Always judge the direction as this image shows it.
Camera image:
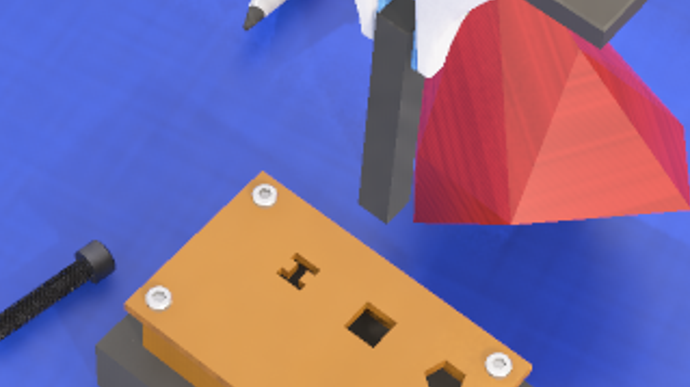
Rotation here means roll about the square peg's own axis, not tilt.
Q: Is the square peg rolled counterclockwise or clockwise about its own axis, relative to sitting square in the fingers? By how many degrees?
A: 0°
